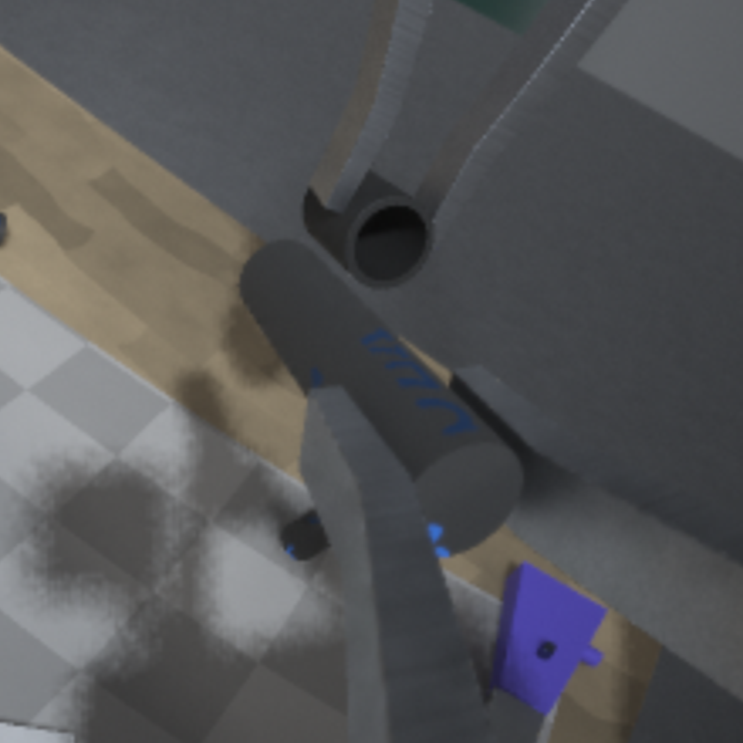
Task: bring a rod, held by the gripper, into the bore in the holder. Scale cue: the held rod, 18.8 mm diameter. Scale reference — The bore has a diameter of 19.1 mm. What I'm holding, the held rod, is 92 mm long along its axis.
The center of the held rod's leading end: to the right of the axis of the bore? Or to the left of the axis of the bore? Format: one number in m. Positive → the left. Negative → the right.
0.0314

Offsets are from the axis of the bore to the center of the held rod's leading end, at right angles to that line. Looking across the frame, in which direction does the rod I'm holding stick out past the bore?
To the left.

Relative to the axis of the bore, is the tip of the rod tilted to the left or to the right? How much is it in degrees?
1° right
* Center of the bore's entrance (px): (391, 243)
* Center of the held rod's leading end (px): (280, 279)
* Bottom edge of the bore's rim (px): (387, 280)
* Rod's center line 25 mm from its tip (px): (315, 323)
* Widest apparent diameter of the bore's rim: 81 px
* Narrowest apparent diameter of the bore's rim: 66 px
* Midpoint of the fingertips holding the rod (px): (392, 418)
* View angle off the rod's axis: 27°
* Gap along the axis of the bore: 0.0121 m
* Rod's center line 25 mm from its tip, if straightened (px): (317, 324)
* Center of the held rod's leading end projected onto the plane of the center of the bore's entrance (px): (265, 261)
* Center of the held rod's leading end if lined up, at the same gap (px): (411, 260)
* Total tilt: 1°
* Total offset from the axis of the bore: 0.0315 m
